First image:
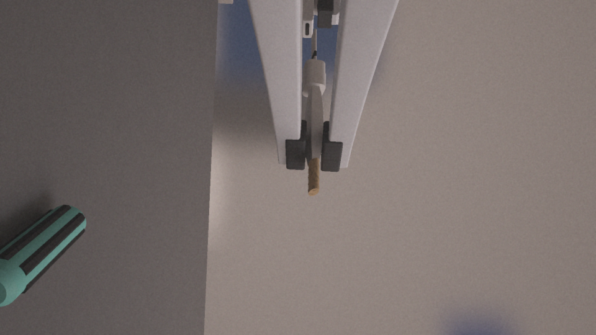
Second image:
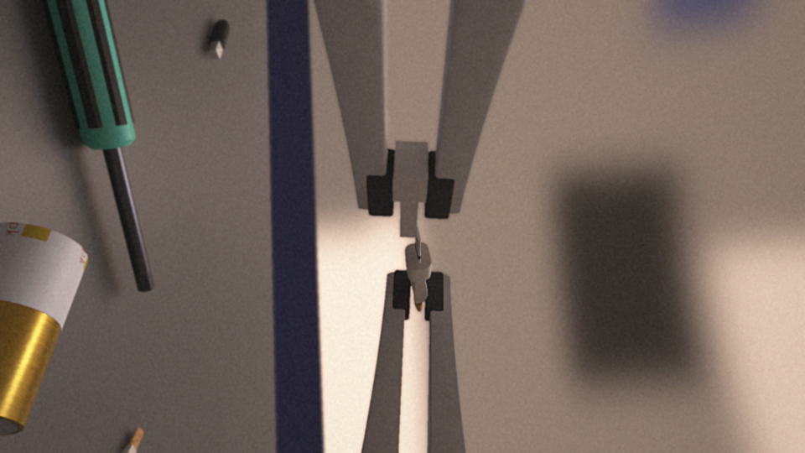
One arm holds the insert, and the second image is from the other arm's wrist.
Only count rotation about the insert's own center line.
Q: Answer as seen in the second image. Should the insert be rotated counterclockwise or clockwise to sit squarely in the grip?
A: clockwise
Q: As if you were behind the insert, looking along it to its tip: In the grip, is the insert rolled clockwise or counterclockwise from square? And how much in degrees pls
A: 13.7° clockwise
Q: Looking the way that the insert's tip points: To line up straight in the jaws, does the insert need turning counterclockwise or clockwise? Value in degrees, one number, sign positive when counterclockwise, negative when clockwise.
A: 13.7
